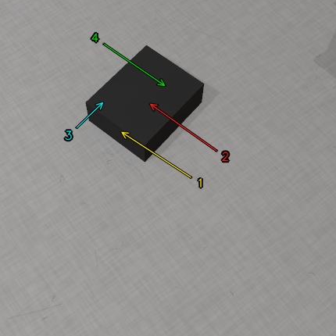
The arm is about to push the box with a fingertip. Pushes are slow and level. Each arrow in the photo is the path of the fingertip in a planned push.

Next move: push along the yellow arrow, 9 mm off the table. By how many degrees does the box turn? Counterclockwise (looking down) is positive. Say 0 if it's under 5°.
-39
